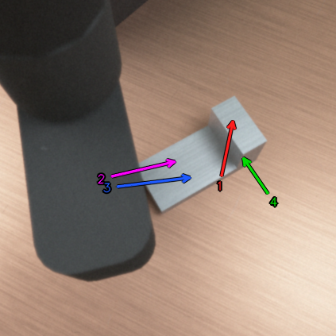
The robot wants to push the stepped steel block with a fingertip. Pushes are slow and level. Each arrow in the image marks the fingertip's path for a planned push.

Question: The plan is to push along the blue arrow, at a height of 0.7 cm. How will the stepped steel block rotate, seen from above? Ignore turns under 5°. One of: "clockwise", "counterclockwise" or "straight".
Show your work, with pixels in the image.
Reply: The push goes from (117, 186) to (189, 177).
In the image, it goes mostly right.
The center of mass is at (211, 151).
The push's line passes below the center of mass.
Pushing right, below the center of mass, turns it counterclockwise.
Answer: counterclockwise
